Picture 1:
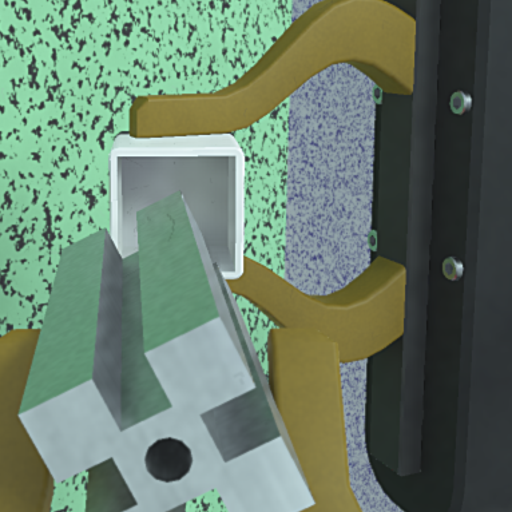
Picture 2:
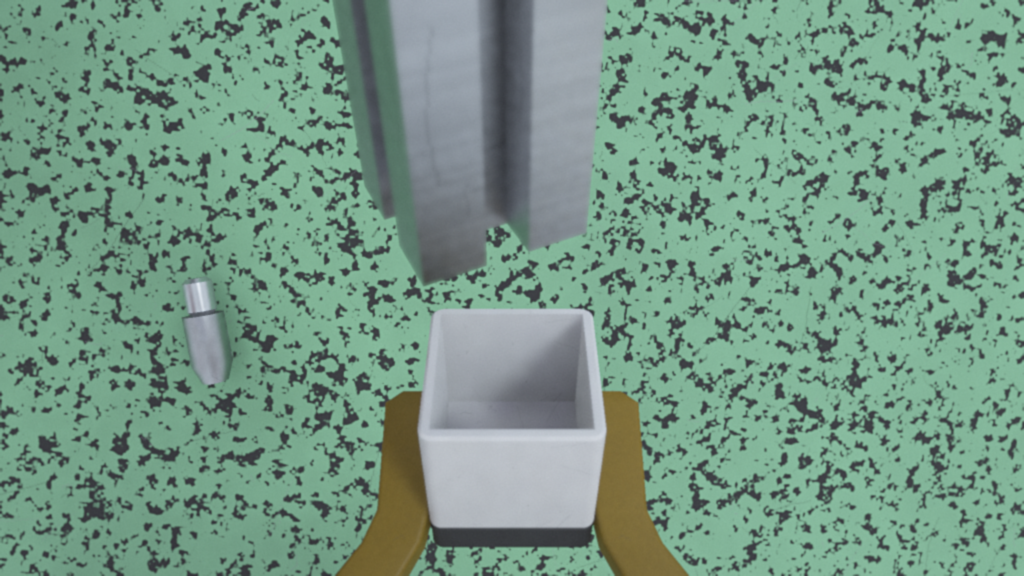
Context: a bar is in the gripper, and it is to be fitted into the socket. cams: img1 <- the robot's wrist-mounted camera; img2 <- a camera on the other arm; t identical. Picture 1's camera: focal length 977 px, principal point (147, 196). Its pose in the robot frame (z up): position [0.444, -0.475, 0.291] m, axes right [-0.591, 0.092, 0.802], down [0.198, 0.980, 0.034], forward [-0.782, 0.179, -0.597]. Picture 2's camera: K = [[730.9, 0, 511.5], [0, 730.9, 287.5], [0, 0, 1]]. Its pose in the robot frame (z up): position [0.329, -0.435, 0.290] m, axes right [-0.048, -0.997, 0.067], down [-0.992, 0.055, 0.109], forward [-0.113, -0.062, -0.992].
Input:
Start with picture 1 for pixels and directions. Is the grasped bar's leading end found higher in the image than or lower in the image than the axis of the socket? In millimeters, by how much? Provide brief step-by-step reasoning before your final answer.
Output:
Tip at (150, 276), socket at (176, 214)
Gap along the axis ≈ 23.4 mm
Pushed straight in, it lands at (151, 241)
Its miss has a component of 27.1 px down in the image
Scale that way ≈ 5.53 px/mm
Offset = 27.1 / 5.53 = 4.9 mm
Answer: Lower, 4.9 mm
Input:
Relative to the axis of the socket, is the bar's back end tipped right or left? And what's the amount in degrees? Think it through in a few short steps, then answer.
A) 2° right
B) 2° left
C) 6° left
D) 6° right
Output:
Tip at (150, 276)
50 mm back along its center line: (163, 403)
If it were straight, that would be at (145, 402)
The difference has a component of 17.6 px right
At about 9.67 px/mm, that's 17.6 / 9.67 = 1.8 mm
Its back end leans asin(1.8 / 50) = 2° that way, so its tip points left
Answer: A
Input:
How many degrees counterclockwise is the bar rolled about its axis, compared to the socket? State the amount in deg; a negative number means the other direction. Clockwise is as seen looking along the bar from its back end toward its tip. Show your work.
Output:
Across its tip, its midline runs from (92, 304) to (208, 247)
Matched to the socket, that would run from (85, 277) to (215, 275)
So it's rolled about 26° counterclockwise
Answer: 26
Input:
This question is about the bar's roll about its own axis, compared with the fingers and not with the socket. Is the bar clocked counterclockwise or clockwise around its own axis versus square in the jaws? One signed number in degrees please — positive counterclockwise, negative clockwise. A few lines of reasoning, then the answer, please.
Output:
Across its tip, its midline runs from (92, 304) to (208, 247)
Square in the fingers, that would run from (85, 277) to (215, 275)
So it's rolled about 26° counterclockwise
Answer: 26
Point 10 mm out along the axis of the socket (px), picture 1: (177, 226)
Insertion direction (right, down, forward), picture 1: [0.01, -0.18, 0.98]
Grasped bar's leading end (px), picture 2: (471, 208)
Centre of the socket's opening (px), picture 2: (512, 367)
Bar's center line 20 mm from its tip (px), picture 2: (463, 50)
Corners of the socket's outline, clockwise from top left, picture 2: (441, 314), (582, 314), (594, 429), (429, 429)
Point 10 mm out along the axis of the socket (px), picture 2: (512, 314)
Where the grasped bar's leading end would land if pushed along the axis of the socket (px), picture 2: (477, 344)
